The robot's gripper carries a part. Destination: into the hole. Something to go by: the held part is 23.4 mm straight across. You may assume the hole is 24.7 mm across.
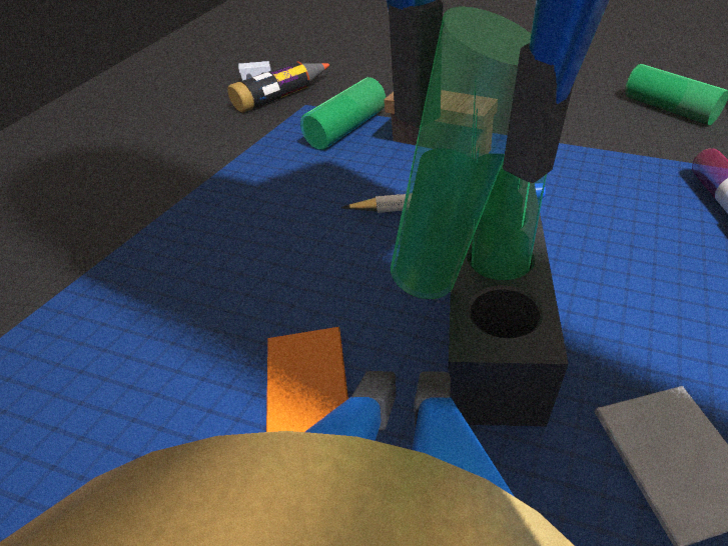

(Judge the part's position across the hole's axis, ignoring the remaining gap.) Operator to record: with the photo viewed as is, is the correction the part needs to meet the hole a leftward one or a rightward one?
Rightward
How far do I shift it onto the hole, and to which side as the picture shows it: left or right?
30.0 mm to the right
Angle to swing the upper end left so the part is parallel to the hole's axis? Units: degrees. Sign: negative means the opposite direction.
15
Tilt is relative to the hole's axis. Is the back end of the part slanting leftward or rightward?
It slants rightward.
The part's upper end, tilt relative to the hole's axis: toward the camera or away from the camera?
toward
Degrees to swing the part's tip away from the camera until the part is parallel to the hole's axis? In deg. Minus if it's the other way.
-6
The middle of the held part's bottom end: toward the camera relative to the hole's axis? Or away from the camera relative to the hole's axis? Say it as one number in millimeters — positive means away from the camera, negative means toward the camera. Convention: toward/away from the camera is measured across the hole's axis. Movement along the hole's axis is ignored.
10.0
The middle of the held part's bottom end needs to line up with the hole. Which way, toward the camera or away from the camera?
toward
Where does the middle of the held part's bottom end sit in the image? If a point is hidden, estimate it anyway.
[422, 275]
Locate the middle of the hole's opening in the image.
[505, 310]
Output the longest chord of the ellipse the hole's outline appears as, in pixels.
70 px
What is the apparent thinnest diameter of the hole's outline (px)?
48 px
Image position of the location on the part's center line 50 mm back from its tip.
[462, 143]
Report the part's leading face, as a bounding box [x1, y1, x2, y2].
[393, 254, 450, 298]
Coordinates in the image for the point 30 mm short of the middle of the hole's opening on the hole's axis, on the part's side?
[516, 236]
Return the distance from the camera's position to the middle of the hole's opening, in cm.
15.7 cm
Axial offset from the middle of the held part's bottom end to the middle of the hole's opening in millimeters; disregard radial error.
6.1 mm
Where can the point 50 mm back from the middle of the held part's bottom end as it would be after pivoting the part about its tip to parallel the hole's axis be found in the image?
[414, 126]
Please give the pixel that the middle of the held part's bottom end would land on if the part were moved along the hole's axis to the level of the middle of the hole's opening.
[423, 288]
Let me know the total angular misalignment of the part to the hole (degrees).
16°
